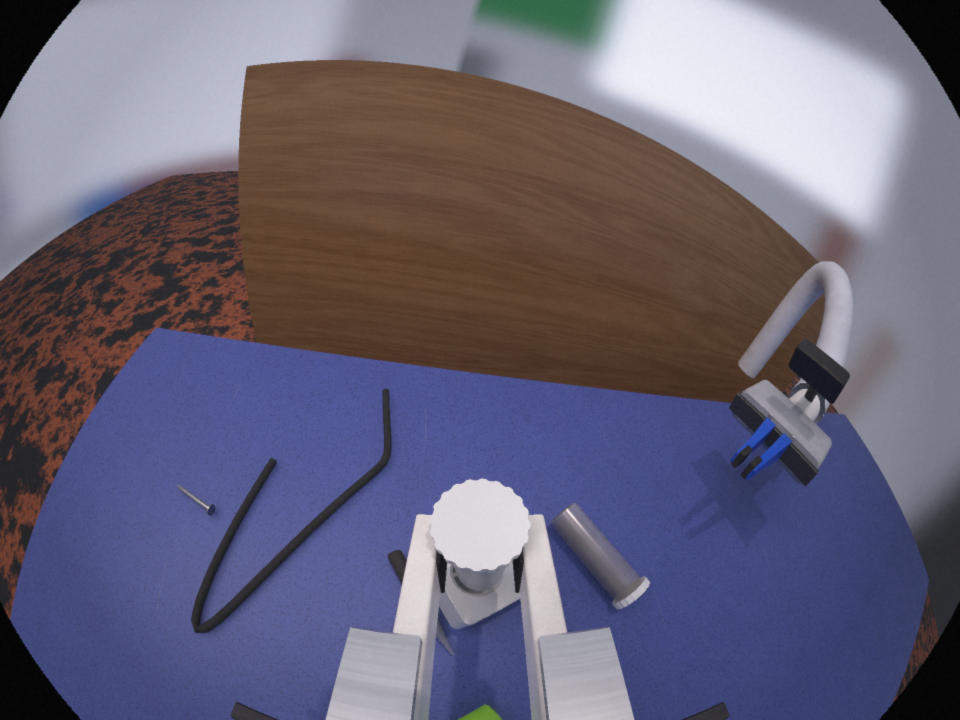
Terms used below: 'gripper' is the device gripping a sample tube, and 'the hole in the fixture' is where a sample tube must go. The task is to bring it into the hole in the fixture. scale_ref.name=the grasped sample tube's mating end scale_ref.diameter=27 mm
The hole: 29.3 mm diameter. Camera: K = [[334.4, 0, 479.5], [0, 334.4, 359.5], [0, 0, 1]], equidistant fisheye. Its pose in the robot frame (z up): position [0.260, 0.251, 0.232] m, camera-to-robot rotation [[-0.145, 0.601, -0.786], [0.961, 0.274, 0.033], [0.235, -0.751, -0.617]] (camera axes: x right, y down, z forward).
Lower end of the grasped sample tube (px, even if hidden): (480, 569)
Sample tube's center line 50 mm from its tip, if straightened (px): (505, 543)
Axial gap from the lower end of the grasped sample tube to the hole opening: 9.5 mm
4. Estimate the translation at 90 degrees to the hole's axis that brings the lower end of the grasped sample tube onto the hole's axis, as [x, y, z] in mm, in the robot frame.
[-1.1, 0.3, 0.0]
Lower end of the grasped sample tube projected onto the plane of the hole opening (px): (476, 572)
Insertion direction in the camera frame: [-0.24, 0.75, 0.62]
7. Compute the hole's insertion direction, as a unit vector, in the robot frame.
[0.00, 0.00, -1.00]
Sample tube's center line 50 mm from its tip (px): (480, 551)
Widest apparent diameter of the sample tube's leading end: 42 px
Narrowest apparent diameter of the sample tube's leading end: 38 px
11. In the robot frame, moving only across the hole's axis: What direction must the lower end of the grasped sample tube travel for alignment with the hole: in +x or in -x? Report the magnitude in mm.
-x, 1.1 mm
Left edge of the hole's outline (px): (453, 569)
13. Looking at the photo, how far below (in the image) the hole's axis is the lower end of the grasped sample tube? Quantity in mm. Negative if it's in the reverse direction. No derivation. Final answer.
1.1
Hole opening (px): (477, 571)
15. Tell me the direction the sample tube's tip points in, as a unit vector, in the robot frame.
[-0.12, 0.22, -0.97]
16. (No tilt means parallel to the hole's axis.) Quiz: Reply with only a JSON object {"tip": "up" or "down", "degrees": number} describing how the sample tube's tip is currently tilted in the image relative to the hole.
{"tip": "up", "degrees": 5}
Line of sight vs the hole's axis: 19°
